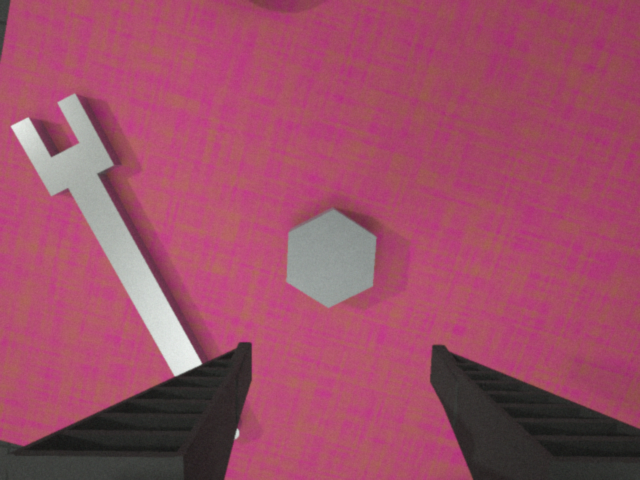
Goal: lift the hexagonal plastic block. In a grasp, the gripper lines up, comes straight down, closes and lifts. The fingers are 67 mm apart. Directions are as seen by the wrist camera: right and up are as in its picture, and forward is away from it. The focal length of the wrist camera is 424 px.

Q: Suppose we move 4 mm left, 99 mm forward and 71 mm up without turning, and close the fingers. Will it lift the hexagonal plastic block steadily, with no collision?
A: No
